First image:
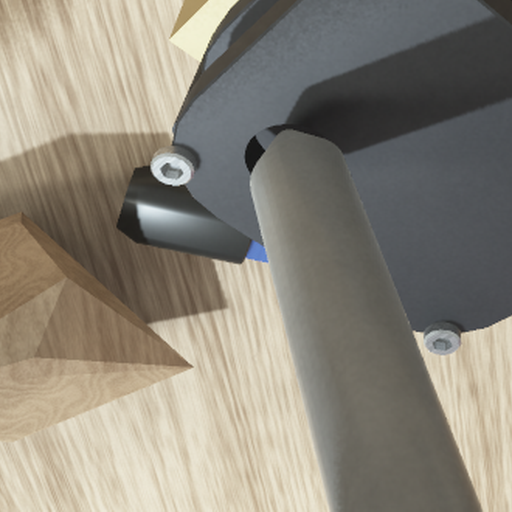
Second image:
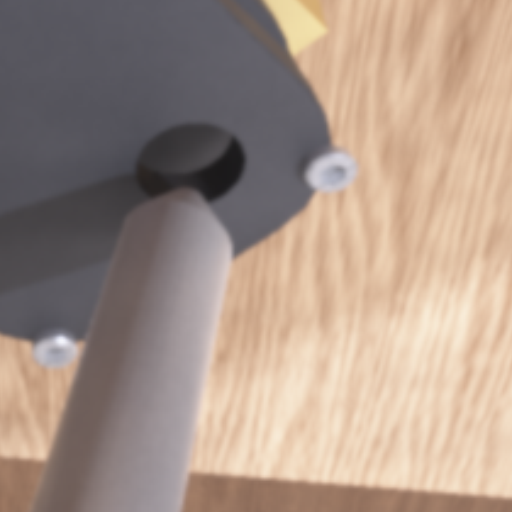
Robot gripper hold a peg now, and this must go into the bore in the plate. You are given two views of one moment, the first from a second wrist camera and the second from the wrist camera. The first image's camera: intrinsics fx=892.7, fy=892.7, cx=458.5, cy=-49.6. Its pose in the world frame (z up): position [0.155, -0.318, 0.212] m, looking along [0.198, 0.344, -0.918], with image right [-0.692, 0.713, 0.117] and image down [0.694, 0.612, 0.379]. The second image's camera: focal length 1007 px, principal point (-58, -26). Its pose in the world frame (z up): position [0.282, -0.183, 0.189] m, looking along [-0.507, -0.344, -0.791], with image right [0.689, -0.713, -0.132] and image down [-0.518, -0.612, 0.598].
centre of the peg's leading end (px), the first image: (287, 140)
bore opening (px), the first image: (292, 160)
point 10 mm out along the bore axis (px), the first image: (280, 208)
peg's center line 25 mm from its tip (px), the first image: (325, 258)
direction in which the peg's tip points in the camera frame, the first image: [-0.35, -0.44, 0.82]
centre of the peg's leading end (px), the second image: (187, 199)
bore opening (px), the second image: (190, 166)
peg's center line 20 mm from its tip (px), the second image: (158, 309)
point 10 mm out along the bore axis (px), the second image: (206, 219)
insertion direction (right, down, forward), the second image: [0.01, -0.50, 0.87]
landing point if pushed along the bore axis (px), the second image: (186, 194)
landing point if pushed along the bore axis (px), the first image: (288, 136)
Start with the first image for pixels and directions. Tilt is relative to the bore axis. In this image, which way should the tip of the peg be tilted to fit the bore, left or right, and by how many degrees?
Right, 20 degrees
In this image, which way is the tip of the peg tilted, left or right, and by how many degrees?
Left, 20 degrees
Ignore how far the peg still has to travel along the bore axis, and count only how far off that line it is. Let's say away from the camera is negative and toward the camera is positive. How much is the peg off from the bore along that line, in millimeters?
+5 mm
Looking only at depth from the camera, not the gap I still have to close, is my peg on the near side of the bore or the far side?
It's on the near side.
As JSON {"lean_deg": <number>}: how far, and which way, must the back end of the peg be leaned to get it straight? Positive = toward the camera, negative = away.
{"lean_deg": -8}
